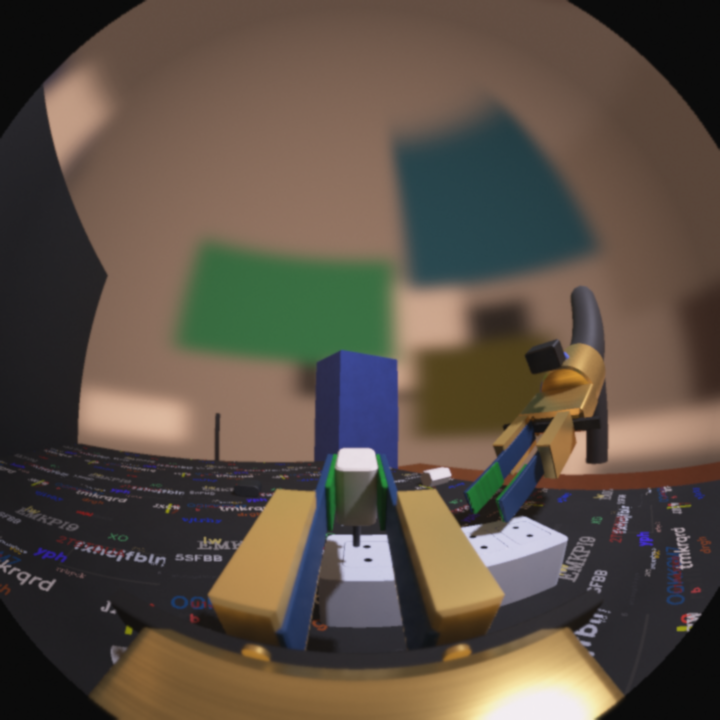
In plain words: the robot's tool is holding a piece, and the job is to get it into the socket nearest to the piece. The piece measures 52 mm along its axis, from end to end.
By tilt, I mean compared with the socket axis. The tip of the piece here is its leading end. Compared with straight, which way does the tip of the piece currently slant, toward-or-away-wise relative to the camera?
Away from the camera

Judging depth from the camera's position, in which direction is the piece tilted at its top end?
Toward the camera's position

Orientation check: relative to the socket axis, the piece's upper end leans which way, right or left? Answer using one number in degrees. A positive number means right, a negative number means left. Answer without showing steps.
0

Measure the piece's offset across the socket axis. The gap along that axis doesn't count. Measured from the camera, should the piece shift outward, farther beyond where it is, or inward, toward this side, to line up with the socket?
Outward

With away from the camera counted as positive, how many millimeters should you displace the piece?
6.3 mm

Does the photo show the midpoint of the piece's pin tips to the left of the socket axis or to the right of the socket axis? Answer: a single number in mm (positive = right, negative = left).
-6.9

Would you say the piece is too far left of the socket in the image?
Yes
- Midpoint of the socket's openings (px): (367, 553)
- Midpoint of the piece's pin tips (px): (356, 536)
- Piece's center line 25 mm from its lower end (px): (356, 501)
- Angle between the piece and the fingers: 90°
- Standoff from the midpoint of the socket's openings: 15.1 mm
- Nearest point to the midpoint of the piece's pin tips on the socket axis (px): (368, 532)
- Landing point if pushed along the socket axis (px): (356, 557)
